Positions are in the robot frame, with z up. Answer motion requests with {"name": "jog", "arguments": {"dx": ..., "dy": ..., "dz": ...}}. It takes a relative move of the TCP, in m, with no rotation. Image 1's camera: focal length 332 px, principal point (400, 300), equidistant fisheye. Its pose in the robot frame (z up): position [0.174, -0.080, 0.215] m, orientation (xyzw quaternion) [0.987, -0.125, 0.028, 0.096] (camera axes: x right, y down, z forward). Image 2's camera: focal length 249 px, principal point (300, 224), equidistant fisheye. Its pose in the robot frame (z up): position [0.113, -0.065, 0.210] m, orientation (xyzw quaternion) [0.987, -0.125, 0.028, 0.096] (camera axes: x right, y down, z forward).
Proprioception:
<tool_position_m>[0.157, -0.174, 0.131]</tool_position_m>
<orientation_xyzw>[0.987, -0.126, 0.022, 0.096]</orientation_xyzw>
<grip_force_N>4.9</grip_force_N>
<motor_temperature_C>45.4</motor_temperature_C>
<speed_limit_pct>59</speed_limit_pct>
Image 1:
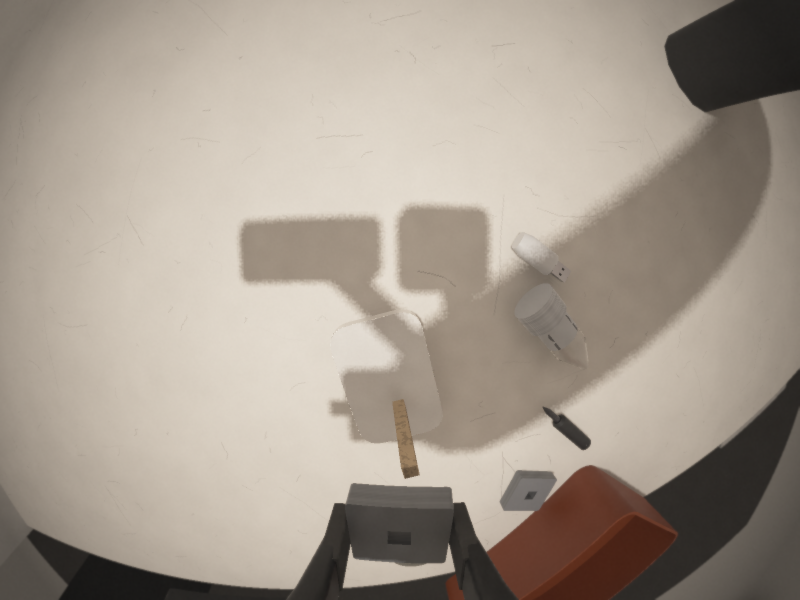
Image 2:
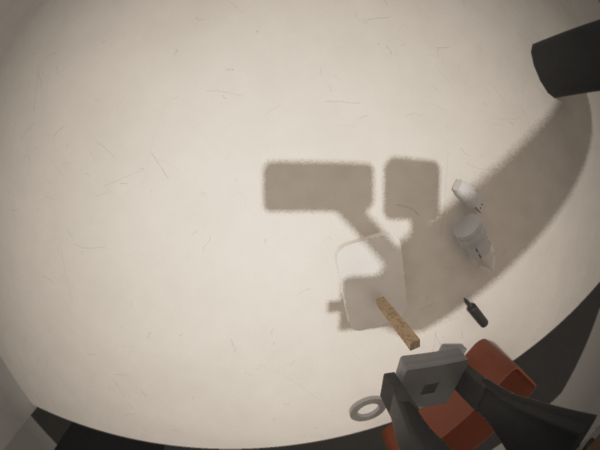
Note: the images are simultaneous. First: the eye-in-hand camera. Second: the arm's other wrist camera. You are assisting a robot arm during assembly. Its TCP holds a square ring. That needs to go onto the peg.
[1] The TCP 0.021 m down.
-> {"name": "jog", "arguments": {"dx": 0.000, "dy": 0.000, "dz": -0.021}}
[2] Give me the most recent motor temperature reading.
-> 45.4 C
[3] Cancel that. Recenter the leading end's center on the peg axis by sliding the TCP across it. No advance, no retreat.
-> {"name": "jog", "arguments": {"dx": 0.006, "dy": 0.001, "dz": 0.000}}
